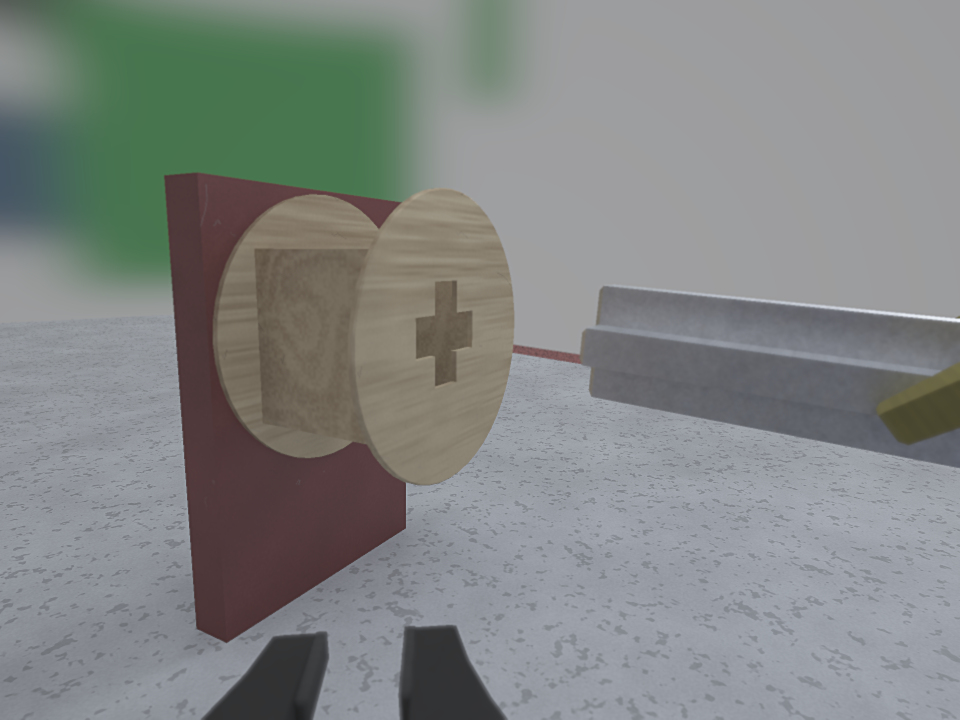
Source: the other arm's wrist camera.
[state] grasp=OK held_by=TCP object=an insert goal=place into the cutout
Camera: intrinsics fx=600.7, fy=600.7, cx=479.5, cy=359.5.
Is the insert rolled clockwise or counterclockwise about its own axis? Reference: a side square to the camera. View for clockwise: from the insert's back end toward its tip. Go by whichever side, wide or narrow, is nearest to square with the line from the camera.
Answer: counterclockwise
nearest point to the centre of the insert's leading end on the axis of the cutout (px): (599, 346)
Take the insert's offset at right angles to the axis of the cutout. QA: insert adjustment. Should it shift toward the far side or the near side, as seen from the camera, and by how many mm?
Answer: Far side, 1 mm
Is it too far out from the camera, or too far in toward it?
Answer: Too far in toward the camera, 1 mm.
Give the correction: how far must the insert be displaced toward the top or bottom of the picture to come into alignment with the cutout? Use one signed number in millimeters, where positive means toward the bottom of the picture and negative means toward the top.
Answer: +2 mm
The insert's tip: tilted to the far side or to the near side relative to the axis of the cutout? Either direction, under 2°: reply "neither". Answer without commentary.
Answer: neither
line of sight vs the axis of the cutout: 58°
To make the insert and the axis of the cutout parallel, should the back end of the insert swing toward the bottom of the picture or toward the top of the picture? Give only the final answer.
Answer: up
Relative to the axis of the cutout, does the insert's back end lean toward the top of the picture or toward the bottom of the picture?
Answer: down
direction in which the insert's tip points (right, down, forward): [-0.87, -0.16, 0.47]
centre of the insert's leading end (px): (597, 339)
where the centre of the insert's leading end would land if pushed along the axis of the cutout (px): (443, 327)
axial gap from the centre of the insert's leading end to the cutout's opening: 4.1 cm
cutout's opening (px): (446, 333)
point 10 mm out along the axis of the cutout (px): (479, 336)
